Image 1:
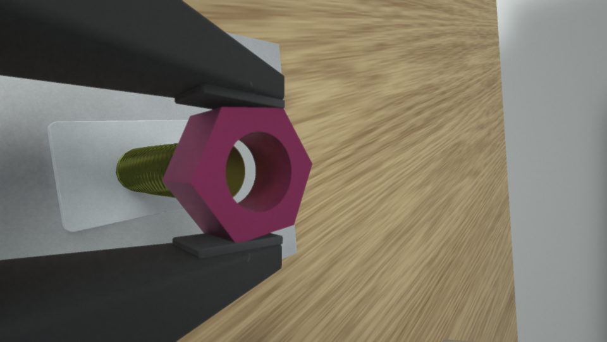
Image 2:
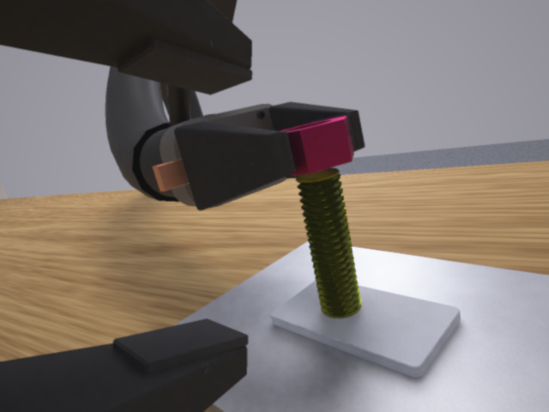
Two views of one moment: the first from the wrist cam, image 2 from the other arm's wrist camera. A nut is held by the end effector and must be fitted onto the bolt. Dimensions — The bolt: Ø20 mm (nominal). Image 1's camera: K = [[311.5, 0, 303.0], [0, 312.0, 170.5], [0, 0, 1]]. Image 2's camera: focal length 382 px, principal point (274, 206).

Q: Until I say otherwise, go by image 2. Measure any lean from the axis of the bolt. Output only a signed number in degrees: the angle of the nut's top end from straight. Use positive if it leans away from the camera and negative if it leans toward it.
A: 2

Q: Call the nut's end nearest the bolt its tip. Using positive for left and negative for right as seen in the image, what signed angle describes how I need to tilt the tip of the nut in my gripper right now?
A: 2°
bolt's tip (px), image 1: (220, 171)
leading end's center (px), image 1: (226, 171)
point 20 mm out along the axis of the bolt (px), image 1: (262, 172)
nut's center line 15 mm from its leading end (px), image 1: (256, 171)
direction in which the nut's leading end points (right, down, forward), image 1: [-0.69, -0.01, 0.72]
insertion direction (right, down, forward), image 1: [-0.72, -0.01, 0.69]
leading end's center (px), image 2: (315, 165)
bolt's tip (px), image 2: (317, 173)
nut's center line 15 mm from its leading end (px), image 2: (308, 130)
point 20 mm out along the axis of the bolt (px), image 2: (309, 127)
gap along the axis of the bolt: 4 mm
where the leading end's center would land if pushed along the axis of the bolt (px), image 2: (317, 173)
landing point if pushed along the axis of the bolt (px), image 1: (220, 171)
